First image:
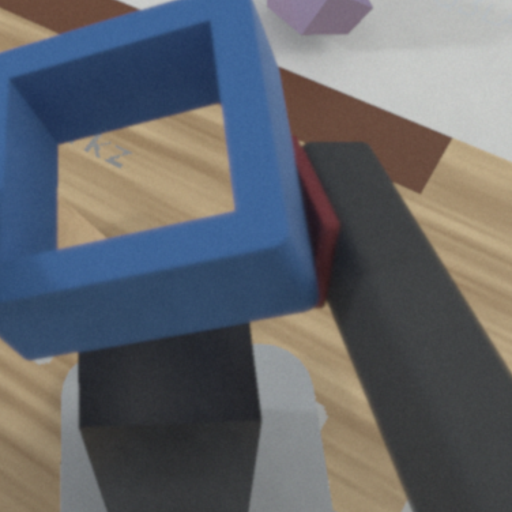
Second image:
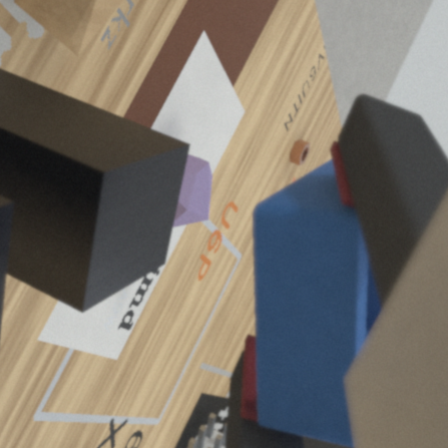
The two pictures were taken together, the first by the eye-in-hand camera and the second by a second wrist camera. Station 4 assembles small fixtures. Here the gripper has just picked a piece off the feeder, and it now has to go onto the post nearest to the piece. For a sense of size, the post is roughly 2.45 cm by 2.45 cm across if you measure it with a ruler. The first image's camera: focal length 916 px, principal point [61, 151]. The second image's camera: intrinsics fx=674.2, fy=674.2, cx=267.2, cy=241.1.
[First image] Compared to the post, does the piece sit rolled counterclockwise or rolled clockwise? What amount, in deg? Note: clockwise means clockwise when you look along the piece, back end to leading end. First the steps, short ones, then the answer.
Across its leading end, its midline runs from [23, 234] to [297, 172]
Matched to the post, that would run from [23, 233] to [297, 172]
So it's rolled about 0°
Answer: 0 degrees

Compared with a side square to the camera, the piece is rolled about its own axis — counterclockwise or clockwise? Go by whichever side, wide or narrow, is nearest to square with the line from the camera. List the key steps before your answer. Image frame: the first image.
Across its leading end, its midline runs from [23, 234] to [297, 172]
Square to the camera, that would run from [34, 283] to [275, 125]
So it's rolled about 25° clockwise
Answer: Clockwise

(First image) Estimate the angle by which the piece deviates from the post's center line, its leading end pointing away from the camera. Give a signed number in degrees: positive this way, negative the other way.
-1

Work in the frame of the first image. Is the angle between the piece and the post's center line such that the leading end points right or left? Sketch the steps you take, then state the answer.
Leading end at [153, 204]
10 mm back along its center line: [124, 160]
If it were straight, that would be at [149, 157]
The difference has a component of 25.6 px left
At about 9.02 px/mm, that's 25.6 / 9.02 = 2.8 mm
Its back end leans asin(2.8 / 10) = 16° that way, so its leading end points right
Answer: Right

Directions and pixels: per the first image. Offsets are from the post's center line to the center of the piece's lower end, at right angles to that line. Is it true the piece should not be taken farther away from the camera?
Yes

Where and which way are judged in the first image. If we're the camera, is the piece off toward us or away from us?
away from us
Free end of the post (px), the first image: [163, 338]
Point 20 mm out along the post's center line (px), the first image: [157, 272]
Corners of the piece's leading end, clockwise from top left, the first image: [27, 125], [277, 58], [322, 310], [19, 363]
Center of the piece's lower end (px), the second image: [298, 281]
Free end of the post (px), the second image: [139, 224]
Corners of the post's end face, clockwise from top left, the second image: [104, 172], [190, 144], [165, 264], [82, 313]
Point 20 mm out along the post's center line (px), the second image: [242, 271]
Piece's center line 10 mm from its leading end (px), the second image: [357, 290]
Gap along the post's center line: 28.1 mm
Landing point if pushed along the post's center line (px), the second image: [154, 217]
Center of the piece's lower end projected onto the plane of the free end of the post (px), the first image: [162, 307]
